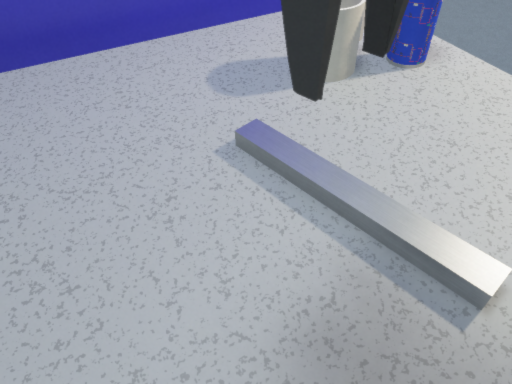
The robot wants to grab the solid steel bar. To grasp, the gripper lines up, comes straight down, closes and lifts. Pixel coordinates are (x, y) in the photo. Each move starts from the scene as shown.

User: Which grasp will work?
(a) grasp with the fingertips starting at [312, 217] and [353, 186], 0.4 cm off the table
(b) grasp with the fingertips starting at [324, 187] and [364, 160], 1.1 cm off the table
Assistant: (a)
